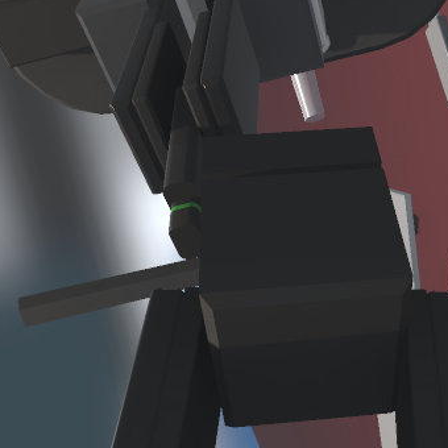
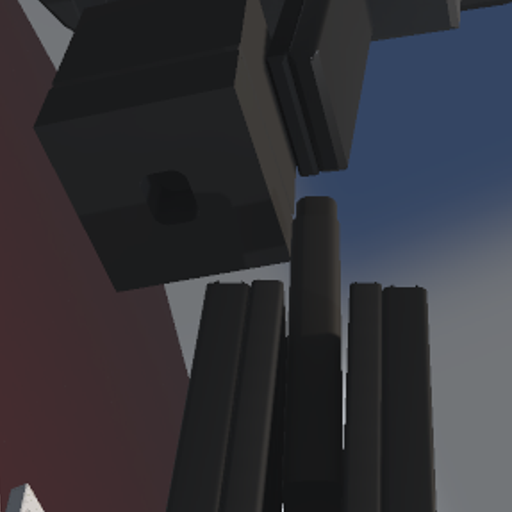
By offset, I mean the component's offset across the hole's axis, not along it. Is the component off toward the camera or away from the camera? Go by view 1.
away from the camera
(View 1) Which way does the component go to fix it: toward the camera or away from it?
Toward the camera, 6 mm.
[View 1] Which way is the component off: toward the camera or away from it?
Away from the camera, 6 mm.
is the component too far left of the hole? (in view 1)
yes
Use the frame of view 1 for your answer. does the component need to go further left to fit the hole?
no
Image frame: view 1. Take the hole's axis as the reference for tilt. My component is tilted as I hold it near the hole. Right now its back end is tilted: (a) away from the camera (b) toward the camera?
a
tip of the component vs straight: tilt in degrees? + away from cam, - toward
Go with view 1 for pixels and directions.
-4°
